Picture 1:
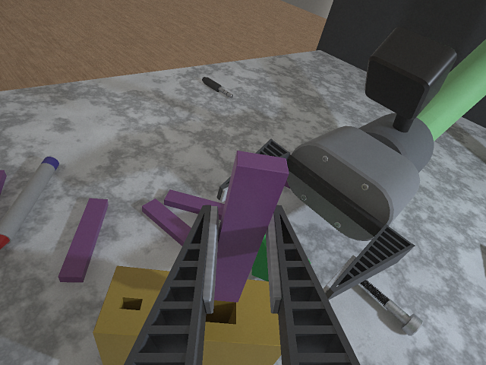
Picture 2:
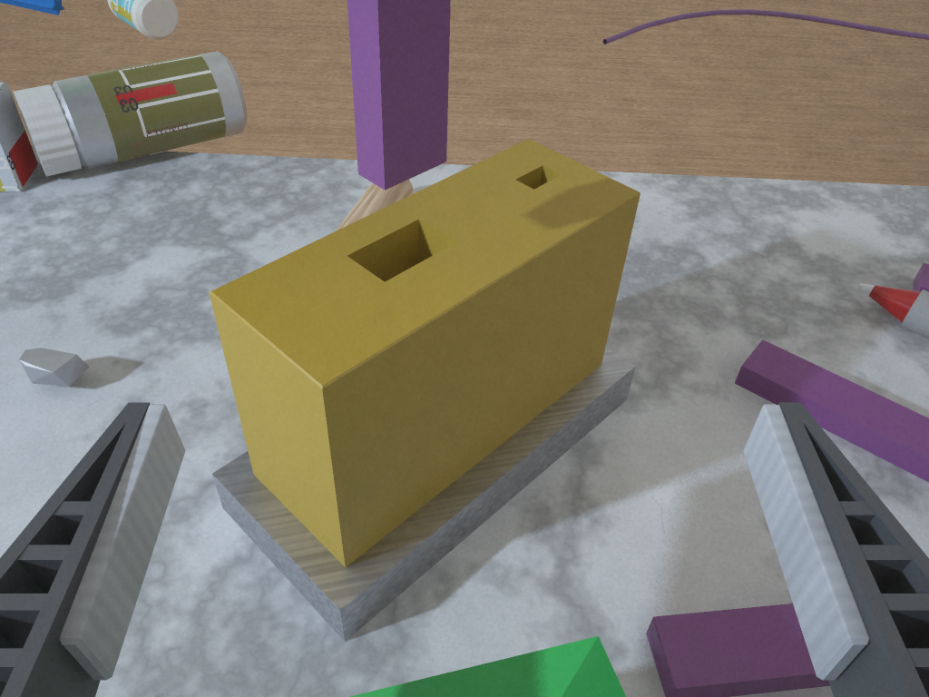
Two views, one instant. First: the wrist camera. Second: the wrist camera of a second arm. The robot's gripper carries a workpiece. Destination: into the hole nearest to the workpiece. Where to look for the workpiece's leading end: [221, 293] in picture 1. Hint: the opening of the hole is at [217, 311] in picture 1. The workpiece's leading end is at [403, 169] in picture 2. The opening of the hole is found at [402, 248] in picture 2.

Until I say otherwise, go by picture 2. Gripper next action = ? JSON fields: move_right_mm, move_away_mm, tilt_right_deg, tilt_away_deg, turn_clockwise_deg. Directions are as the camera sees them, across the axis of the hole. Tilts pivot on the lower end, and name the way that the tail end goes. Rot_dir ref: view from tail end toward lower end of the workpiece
{"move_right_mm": -0.4, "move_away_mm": -0.3, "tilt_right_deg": 0, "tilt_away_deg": 0, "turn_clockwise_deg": 0}
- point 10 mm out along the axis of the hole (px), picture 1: [220, 301]
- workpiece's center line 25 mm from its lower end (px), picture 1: [231, 261]
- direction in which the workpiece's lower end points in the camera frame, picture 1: [-0.20, 0.73, 0.65]
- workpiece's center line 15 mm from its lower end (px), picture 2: [401, 85]
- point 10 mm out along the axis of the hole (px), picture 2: [401, 203]
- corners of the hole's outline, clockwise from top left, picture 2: [346, 255], [418, 219], [456, 242], [384, 282]
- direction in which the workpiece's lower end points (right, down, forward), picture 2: [-0.04, 0.73, 0.68]
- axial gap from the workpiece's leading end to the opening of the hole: 16.9 mm
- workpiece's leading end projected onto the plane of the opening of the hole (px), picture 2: [404, 248]
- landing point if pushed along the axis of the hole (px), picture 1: [216, 311]
